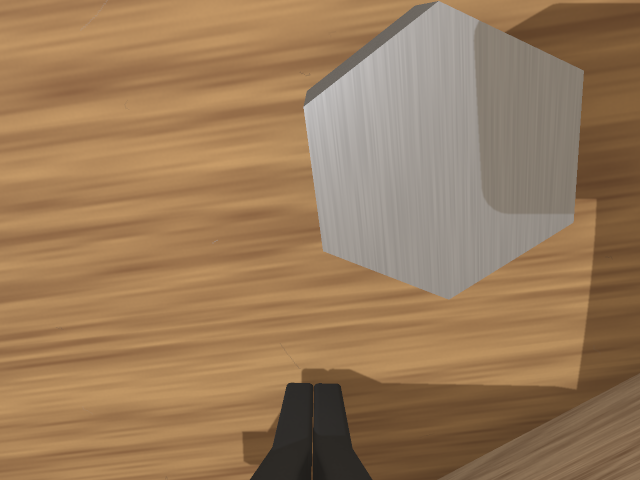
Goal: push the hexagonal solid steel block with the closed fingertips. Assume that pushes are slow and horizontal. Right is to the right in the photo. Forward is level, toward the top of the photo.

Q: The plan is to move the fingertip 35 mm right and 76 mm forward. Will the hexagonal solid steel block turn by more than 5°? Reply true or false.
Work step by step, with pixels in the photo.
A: The push goes from (313, 411) to (468, 138).
In the photo, it goes mostly up.
The center of mass is at (432, 152). Projected to the push's height, it's at (429, 149).
The push's line passes right of the center of mass.
Pushing up, right of the center of mass, turns it counterclockwise.
Answer: true
